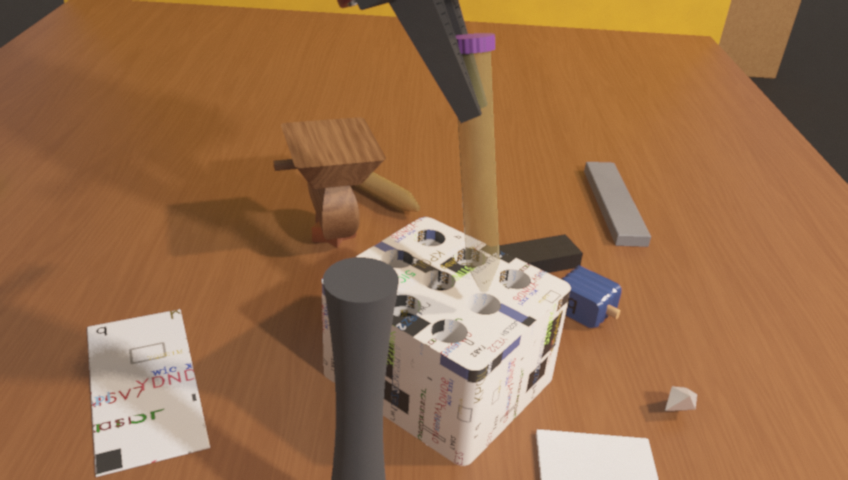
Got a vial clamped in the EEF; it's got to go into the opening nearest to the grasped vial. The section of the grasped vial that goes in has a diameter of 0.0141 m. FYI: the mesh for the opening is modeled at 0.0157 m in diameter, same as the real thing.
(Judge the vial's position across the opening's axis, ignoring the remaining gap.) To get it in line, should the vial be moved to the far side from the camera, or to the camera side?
To the far side from the camera, 5.7 mm.

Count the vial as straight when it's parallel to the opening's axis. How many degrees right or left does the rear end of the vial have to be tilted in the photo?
9° right.

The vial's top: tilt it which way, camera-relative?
Toward the camera.
